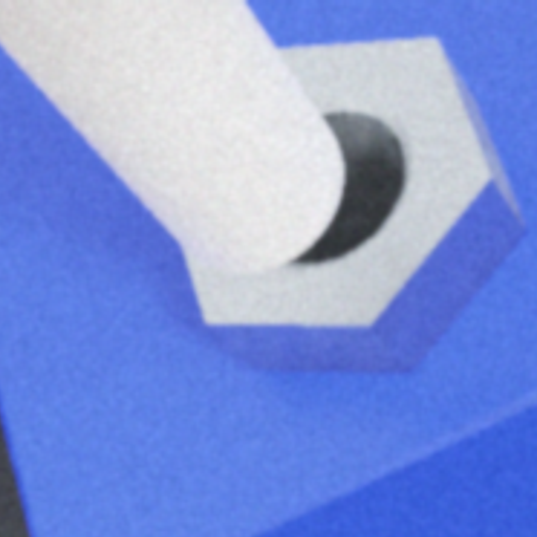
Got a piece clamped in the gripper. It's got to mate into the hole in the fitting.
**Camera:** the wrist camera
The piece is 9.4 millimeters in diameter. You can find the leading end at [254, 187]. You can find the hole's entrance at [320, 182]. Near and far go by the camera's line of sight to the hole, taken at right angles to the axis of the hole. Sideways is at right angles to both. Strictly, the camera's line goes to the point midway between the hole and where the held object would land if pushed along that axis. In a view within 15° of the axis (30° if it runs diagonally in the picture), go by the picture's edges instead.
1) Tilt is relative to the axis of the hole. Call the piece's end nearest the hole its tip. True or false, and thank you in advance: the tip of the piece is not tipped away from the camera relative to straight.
False
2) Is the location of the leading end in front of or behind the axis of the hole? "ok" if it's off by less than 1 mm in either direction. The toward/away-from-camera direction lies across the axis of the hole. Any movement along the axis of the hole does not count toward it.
In front
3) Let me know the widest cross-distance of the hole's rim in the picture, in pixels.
177 px
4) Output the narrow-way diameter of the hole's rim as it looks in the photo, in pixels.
134 px
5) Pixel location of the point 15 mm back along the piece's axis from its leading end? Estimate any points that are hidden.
[151, 55]
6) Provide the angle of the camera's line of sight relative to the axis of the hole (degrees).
38.3°
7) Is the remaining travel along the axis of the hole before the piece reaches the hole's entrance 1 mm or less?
No
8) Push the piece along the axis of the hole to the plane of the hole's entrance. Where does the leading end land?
[340, 289]
